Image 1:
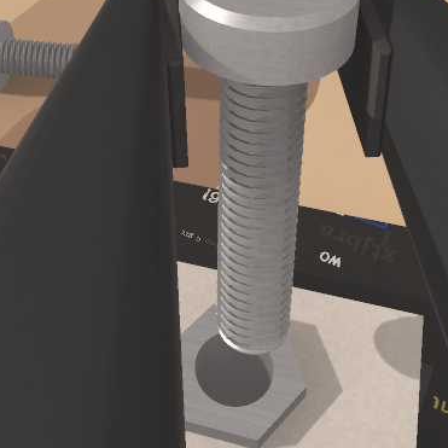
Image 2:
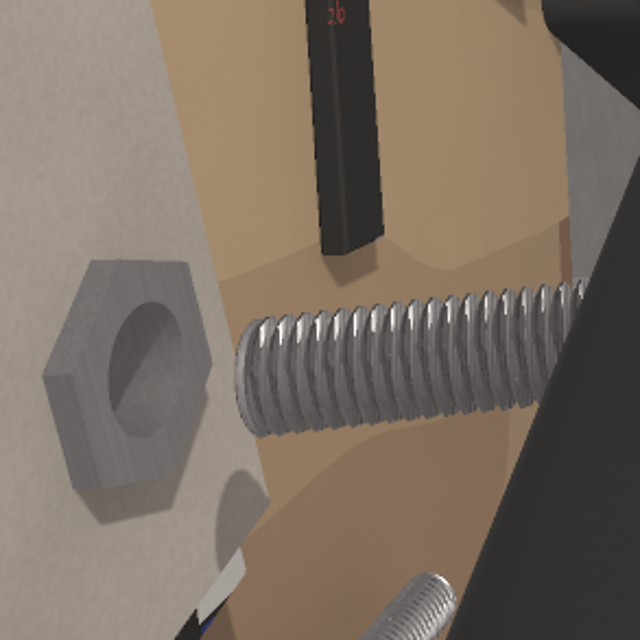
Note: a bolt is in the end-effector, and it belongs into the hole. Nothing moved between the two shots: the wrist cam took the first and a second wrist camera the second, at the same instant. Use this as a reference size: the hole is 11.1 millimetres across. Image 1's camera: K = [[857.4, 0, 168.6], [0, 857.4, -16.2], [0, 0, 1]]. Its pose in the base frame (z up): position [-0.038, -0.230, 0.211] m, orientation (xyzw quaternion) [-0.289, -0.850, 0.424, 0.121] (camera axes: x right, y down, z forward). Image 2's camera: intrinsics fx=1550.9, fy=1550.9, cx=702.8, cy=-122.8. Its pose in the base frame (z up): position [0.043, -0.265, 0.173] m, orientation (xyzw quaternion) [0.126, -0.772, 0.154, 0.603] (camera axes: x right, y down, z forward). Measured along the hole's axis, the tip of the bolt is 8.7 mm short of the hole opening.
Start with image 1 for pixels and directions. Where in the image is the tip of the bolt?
(252, 325)
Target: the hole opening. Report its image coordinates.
(234, 367)
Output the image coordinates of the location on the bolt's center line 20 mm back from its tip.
(257, 216)
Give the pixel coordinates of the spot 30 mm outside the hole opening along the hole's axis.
(235, 238)
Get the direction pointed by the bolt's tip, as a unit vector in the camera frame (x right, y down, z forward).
[0.02, 0.87, 0.49]
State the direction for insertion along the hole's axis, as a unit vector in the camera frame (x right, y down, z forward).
[0.04, 0.79, 0.61]
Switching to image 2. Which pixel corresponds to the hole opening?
(147, 369)
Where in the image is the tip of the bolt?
(256, 377)
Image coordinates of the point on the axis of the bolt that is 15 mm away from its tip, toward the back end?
(428, 357)
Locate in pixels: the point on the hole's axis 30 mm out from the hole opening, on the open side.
(479, 363)
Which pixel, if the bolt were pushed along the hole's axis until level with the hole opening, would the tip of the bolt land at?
(164, 378)
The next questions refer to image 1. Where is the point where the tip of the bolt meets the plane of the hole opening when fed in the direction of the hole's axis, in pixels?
(251, 359)
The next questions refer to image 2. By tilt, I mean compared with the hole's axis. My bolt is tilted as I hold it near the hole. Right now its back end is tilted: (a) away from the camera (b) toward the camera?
a
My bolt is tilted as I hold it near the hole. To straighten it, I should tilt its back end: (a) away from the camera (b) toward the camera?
b
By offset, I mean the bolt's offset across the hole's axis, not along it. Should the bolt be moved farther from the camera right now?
No
